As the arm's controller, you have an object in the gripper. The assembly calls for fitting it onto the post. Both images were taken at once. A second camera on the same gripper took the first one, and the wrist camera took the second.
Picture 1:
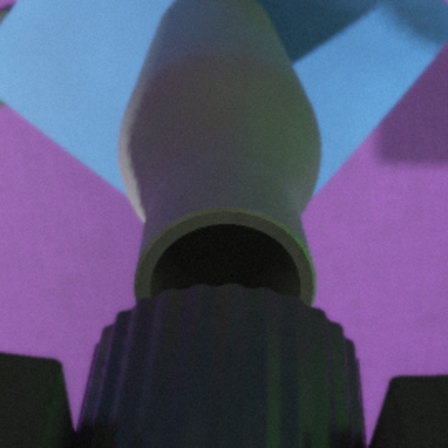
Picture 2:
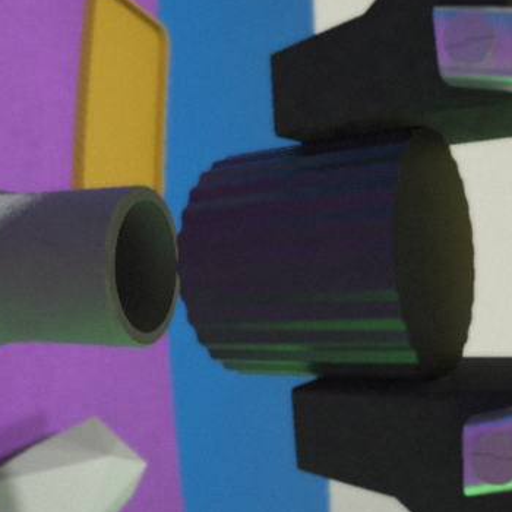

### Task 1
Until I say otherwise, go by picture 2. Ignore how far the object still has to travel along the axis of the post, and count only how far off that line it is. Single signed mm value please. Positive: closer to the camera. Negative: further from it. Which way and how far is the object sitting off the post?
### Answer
1.5
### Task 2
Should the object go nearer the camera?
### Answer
No
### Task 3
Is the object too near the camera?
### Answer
Yes
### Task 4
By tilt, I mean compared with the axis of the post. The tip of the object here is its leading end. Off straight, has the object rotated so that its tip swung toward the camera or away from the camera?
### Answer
Away from the camera
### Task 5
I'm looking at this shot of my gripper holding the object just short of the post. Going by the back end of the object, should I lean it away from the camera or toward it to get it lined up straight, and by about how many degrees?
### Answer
Away from the camera, 16°
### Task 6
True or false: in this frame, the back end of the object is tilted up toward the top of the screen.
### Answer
True
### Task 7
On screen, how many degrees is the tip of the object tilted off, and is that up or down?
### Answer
3°, down
